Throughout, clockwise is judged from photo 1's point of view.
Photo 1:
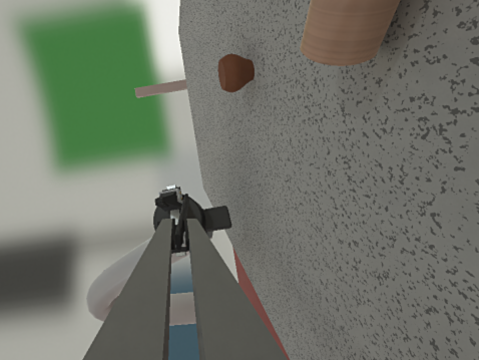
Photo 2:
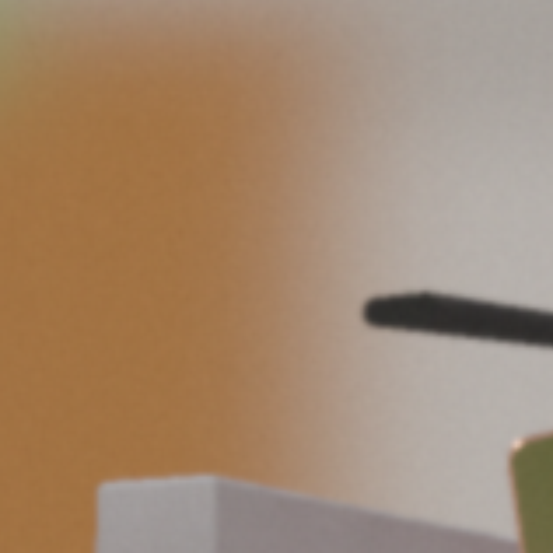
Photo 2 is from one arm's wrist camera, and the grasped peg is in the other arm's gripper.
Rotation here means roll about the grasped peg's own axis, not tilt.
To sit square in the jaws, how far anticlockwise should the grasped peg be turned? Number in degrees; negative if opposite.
-7
